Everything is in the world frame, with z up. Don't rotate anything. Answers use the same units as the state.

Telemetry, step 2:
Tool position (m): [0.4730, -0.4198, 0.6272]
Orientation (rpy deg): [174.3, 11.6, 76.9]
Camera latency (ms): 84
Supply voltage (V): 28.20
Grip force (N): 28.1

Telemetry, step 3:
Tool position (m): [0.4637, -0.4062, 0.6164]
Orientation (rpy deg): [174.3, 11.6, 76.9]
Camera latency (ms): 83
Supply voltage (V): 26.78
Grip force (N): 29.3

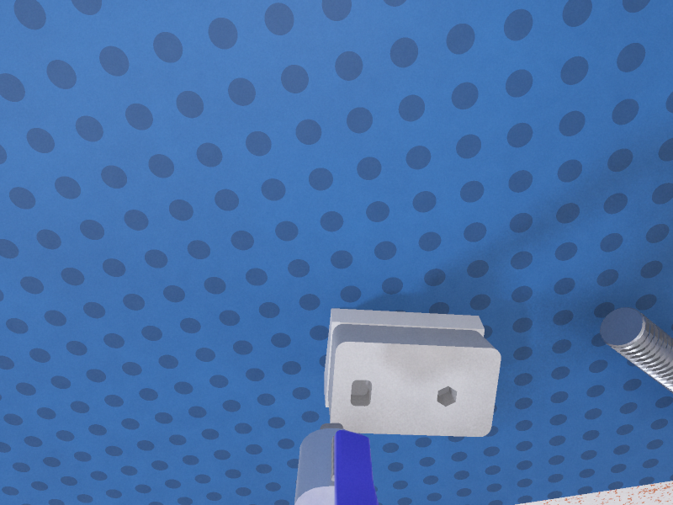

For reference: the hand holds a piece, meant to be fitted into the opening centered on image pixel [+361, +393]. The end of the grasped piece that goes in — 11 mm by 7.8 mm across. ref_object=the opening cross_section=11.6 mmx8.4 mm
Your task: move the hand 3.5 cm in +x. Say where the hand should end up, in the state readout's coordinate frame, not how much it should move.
[0.4987, -0.4062, 0.6164]
